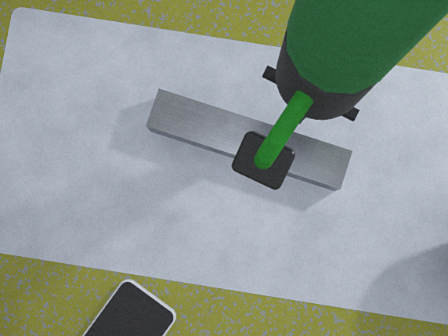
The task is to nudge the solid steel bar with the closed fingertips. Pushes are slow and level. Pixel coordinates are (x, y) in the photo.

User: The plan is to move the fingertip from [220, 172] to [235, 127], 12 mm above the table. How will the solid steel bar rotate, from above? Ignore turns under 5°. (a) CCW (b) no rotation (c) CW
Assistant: c
